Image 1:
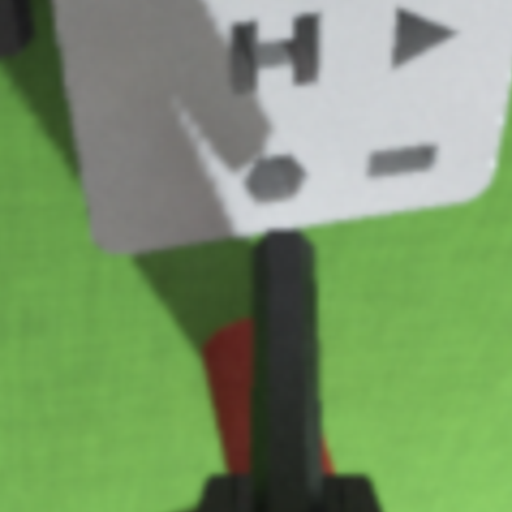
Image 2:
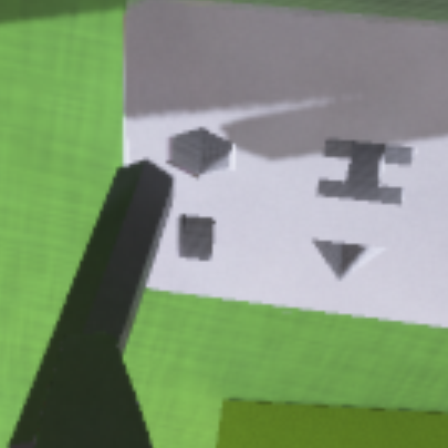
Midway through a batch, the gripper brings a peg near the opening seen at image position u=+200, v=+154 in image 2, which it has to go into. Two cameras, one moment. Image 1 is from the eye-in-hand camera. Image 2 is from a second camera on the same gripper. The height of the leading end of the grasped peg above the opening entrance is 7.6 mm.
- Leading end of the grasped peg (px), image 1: (283, 247)
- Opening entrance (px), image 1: (275, 179)
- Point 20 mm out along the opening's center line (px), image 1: (306, 274)
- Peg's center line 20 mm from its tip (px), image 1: (285, 355)
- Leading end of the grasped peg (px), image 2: (145, 185)
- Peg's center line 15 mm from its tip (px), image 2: (122, 250)
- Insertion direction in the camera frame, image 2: [0.20, -0.82, 0.54]
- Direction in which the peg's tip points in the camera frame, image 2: [0.27, -0.67, 0.70]
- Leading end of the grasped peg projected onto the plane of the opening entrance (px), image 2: (153, 147)
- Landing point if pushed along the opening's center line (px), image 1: (272, 212)
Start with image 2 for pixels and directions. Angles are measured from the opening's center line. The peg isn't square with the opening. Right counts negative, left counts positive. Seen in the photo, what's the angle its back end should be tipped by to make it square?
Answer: -5°
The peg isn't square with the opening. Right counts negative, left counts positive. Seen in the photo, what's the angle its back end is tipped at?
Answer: 5°
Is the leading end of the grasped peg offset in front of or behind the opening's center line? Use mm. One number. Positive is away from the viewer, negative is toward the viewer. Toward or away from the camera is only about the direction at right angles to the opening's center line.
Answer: 0.4
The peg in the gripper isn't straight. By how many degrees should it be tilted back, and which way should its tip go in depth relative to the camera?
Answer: 12°, tip toward the camera
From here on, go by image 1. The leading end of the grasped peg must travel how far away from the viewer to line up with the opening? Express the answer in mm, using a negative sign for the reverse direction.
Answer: -6.9
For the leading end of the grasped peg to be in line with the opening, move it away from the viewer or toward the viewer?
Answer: Toward
